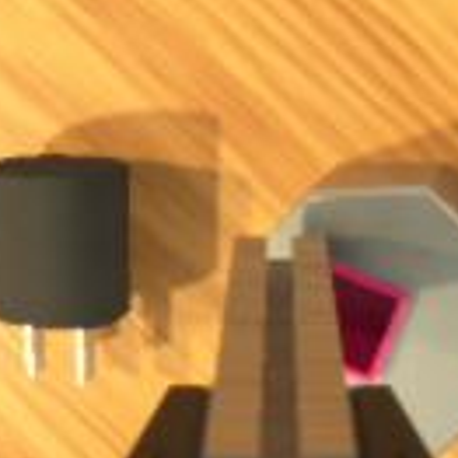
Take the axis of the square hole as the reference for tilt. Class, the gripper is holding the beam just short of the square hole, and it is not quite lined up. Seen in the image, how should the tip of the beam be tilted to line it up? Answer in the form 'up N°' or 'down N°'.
down 3.6°
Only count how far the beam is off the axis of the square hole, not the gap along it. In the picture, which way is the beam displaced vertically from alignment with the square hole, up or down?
Up
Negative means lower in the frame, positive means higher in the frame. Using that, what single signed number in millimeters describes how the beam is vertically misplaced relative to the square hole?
+9 mm
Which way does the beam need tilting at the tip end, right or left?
Right
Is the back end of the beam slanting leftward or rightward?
It slants rightward.
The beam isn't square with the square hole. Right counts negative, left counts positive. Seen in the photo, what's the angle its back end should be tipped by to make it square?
14.6°
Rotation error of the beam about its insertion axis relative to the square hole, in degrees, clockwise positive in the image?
-18.0
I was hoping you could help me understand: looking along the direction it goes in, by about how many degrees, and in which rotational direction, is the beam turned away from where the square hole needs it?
18.0° counterclockwise
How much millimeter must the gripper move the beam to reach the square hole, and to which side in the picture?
10 mm to the right
